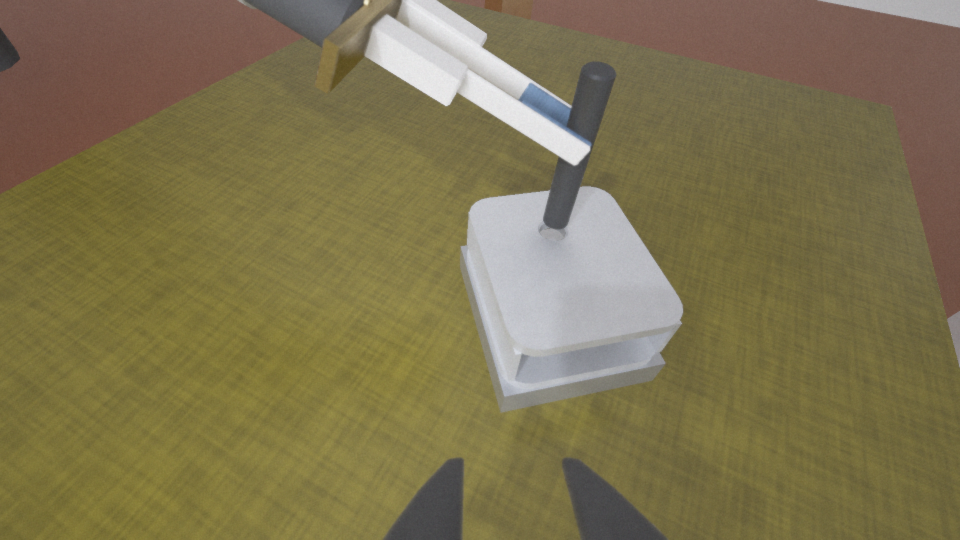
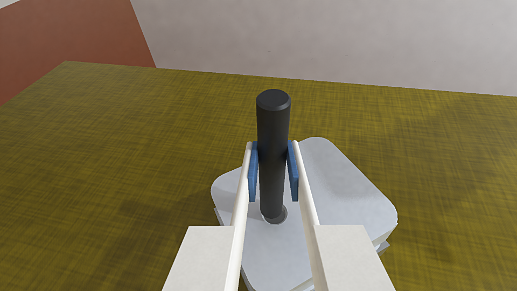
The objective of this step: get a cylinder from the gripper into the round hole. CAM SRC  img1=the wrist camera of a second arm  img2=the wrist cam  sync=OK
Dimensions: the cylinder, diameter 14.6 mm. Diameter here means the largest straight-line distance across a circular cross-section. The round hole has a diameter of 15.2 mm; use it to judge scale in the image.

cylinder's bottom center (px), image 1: (555, 221)
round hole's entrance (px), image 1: (553, 229)
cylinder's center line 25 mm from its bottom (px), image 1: (564, 188)
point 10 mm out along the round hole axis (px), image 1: (556, 217)
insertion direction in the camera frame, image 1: [-0.05, 0.65, 0.76]
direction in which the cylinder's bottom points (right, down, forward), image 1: [-0.06, 0.62, 0.78]
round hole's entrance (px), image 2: (274, 212)
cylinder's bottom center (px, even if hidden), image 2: (271, 209)
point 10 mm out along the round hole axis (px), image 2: (274, 205)
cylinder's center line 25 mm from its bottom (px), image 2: (271, 188)
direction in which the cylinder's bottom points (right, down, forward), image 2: [0.03, 0.69, 0.72]
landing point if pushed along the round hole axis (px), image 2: (271, 212)
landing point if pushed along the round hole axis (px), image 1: (553, 227)
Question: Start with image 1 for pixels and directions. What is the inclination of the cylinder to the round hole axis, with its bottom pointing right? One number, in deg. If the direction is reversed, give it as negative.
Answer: -1
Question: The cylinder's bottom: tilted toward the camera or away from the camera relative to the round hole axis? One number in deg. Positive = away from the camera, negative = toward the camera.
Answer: 2
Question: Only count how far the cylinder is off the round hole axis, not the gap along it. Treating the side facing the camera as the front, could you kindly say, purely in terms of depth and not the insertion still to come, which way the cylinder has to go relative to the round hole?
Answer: Toward the front
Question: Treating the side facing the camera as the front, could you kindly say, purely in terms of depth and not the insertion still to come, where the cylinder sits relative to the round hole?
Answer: Behind it
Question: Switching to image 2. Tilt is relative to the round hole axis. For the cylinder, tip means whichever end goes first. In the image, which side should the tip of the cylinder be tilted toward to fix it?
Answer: Right
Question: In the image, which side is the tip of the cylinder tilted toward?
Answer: Left
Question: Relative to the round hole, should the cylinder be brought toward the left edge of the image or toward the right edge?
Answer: It should be brought toward the right edge.
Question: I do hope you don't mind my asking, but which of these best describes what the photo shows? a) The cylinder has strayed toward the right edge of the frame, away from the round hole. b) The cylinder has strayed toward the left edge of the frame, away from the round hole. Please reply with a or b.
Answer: b
